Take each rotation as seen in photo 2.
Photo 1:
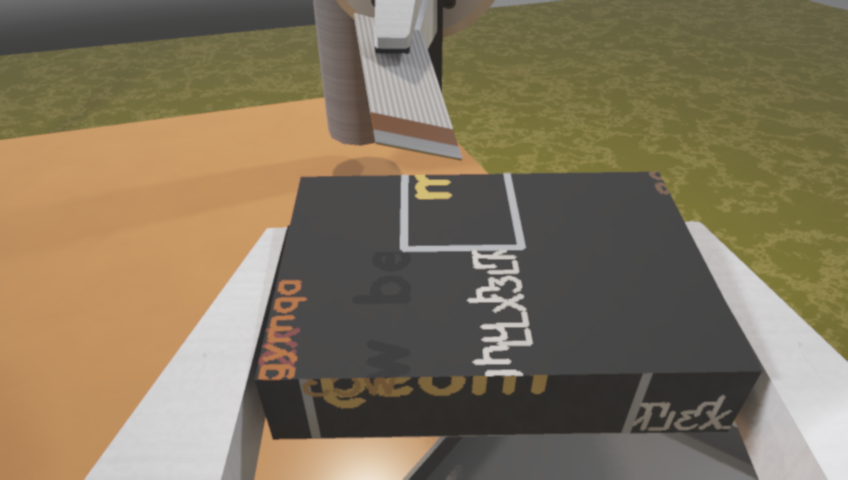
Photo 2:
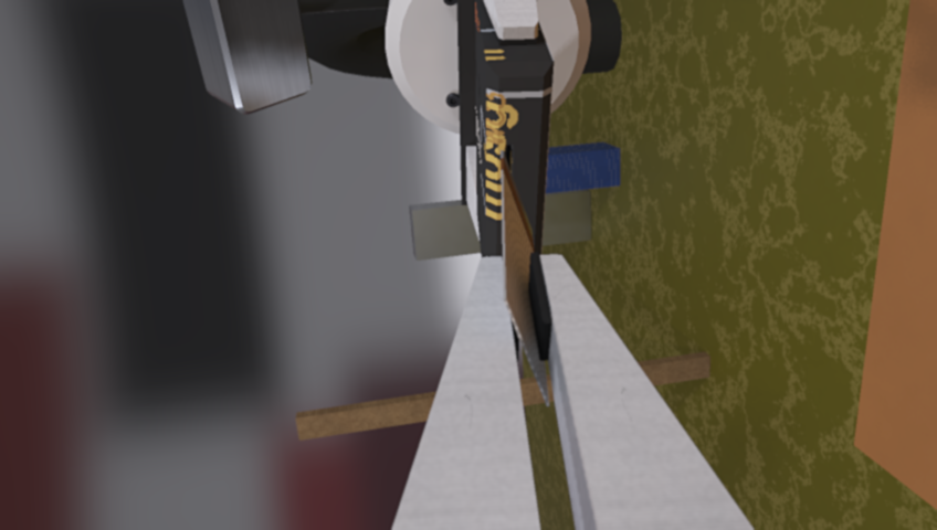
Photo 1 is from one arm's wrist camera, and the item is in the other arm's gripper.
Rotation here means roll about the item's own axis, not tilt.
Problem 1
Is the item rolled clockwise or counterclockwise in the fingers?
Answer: counterclockwise
